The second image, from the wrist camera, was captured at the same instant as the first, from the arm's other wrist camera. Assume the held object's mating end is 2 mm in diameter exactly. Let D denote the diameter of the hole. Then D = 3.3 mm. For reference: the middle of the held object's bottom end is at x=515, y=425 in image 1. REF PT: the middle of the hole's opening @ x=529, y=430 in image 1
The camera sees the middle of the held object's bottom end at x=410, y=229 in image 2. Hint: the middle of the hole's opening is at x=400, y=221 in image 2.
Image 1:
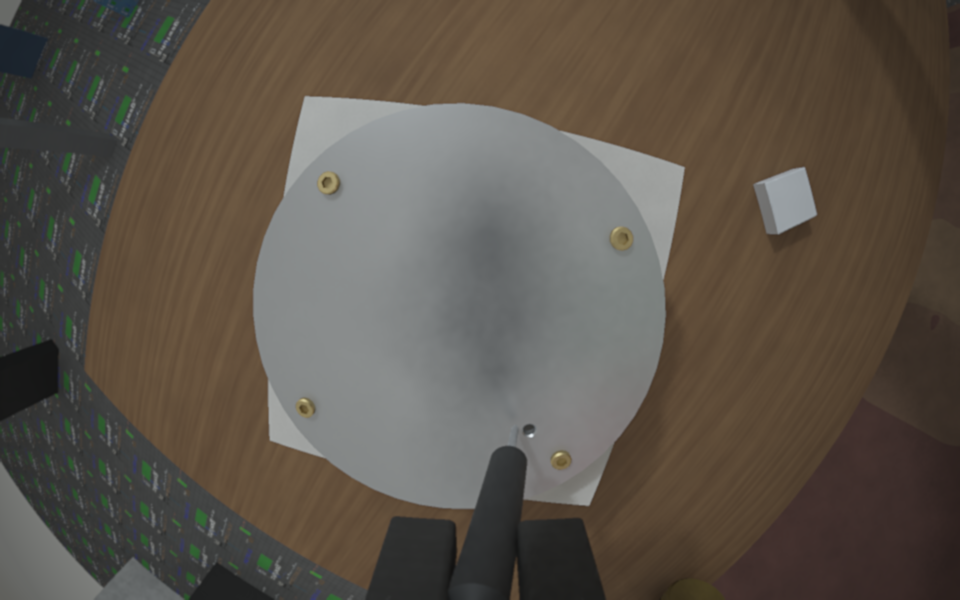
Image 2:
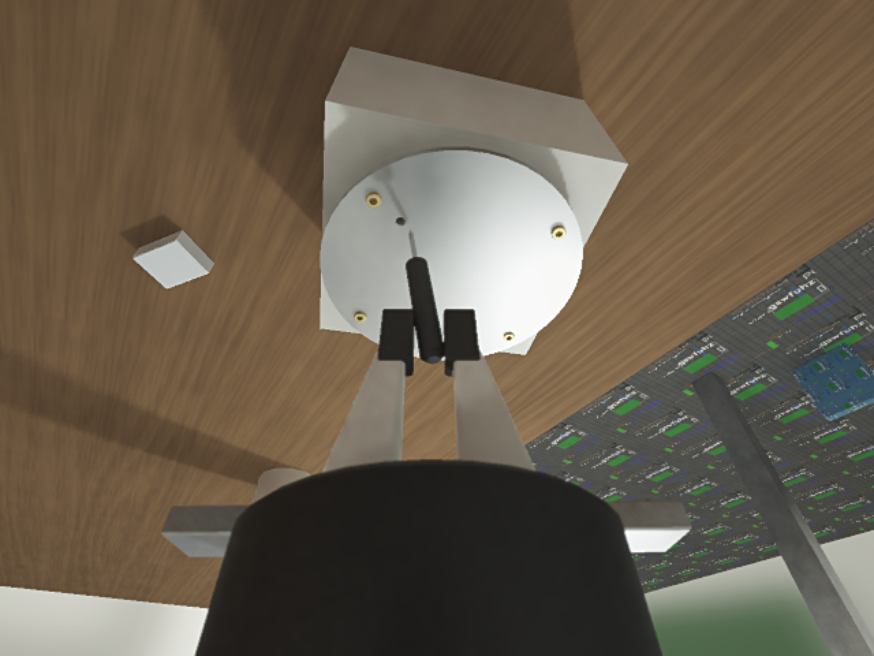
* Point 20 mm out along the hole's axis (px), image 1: x=537, y=474
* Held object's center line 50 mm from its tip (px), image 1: x=487, y=558
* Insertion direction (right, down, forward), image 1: [0.02, -0.18, 0.98]
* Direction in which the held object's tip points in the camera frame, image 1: [0.16, -0.09, 0.98]
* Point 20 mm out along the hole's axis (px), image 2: x=397, y=253
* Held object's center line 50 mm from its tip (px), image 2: x=428, y=331
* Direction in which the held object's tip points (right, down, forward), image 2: [-0.15, -0.77, 0.62]
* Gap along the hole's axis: 1 mm
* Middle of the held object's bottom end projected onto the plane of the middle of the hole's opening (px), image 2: x=410, y=227
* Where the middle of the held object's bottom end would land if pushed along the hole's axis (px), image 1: x=515, y=422
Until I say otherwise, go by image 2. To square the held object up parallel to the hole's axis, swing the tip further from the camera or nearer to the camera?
Further
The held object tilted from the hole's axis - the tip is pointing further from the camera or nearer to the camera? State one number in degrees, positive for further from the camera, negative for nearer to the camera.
-4
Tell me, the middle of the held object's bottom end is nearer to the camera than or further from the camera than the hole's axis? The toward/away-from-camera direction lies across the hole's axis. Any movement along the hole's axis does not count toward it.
Further
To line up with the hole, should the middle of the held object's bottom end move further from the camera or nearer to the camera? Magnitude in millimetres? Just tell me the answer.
Nearer, 2 mm
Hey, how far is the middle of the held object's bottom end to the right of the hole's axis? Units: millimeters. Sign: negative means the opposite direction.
+4
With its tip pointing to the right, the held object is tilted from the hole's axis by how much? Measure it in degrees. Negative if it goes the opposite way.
-8
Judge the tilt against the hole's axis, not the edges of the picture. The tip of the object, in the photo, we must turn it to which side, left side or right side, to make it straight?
right
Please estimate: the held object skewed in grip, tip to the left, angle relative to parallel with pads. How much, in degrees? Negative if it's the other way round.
+8
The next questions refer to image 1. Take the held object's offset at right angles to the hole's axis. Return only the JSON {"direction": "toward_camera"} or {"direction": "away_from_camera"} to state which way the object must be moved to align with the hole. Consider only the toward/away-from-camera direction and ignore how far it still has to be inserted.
{"direction": "away_from_camera"}
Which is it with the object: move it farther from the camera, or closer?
Move it farther from the camera, 3 mm.
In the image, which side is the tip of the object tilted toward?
Right
